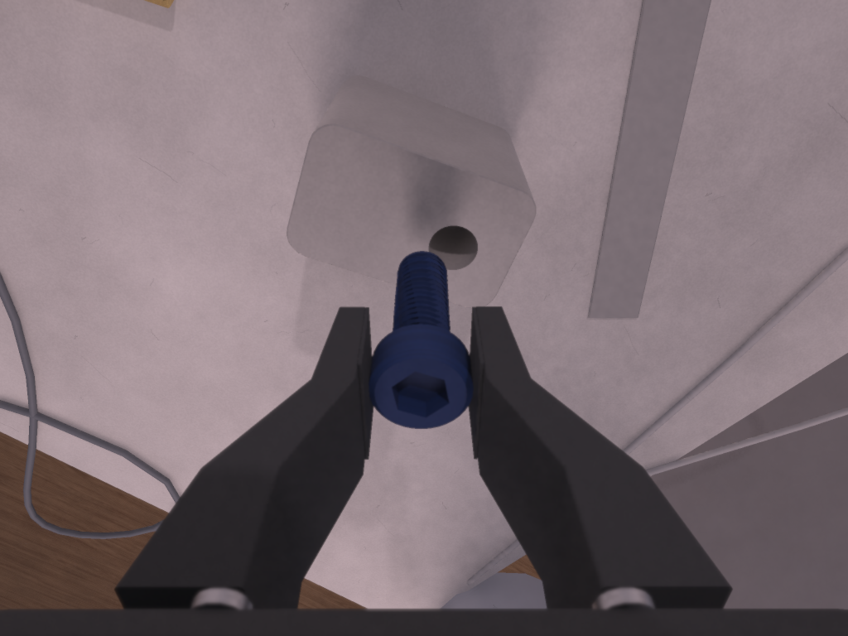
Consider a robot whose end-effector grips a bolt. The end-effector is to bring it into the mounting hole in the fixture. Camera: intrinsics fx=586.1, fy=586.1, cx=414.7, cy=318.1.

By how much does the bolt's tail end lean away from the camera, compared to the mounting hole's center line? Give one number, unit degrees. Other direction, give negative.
0.1
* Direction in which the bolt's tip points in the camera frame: [0.02, -0.55, 0.83]
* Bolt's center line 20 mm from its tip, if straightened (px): (420, 317)
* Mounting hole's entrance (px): (453, 248)
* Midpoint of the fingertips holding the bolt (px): (420, 354)
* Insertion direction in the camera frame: [0.03, -0.55, 0.83]
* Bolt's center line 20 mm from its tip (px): (421, 318)
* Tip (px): (422, 271)
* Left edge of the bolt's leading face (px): (398, 272)
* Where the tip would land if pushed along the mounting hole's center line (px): (422, 250)

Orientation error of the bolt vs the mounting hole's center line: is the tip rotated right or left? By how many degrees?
0.6 degrees left

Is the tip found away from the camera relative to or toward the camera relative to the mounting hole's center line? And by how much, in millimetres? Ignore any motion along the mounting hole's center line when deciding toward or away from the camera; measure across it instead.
0.3 mm away
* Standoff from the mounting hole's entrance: 11.6 mm
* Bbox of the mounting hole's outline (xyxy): [428, 225, 477, 270]
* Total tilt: 0.6 degrees
